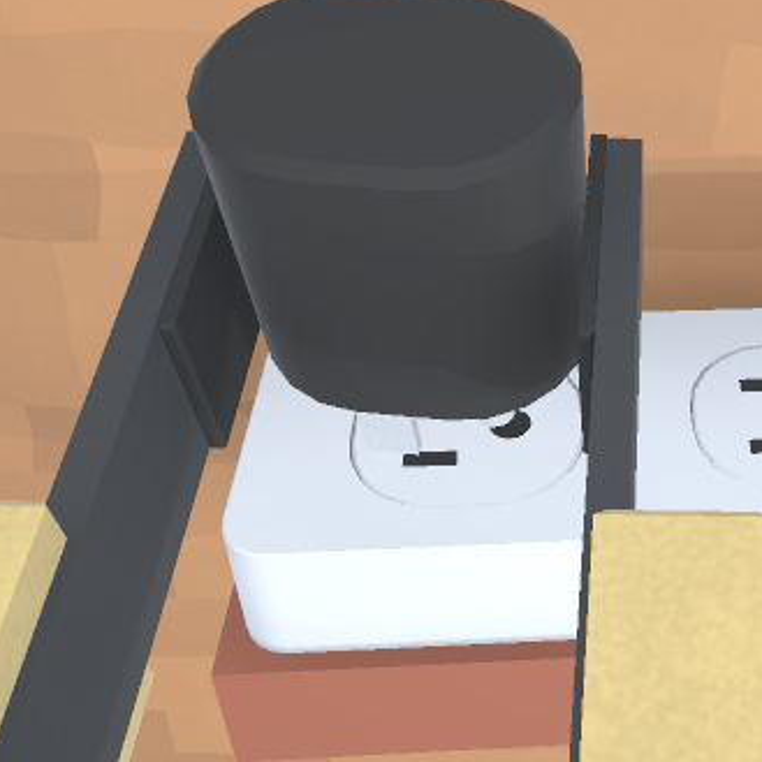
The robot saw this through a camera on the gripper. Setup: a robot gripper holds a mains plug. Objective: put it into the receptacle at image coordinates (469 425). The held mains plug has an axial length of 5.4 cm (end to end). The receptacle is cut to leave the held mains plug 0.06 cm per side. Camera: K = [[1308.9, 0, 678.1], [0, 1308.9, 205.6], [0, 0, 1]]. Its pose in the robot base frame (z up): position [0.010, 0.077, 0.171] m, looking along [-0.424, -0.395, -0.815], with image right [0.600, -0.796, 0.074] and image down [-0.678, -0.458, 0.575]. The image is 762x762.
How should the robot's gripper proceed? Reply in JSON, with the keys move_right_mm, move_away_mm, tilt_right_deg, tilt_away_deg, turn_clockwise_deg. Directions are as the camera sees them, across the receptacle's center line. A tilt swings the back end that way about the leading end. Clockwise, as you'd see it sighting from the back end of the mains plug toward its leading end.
{"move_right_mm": 2.5, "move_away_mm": 20.3, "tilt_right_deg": 2, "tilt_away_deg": 11, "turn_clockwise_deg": -9}
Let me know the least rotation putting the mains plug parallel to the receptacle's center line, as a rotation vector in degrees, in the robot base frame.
[-7, 9, -1]
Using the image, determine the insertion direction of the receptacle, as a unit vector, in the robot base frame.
[-0.81, -0.58, 0.00]
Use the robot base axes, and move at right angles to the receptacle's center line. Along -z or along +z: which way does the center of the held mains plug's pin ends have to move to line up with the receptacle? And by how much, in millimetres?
-z, 20.4 mm
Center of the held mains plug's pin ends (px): (448, 408)
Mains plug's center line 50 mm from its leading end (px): (391, 105)
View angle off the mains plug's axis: 35 degrees
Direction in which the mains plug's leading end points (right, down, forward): [-0.02, 0.68, 0.73]
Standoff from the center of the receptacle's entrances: 23.0 mm
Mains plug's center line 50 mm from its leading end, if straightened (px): (409, 44)
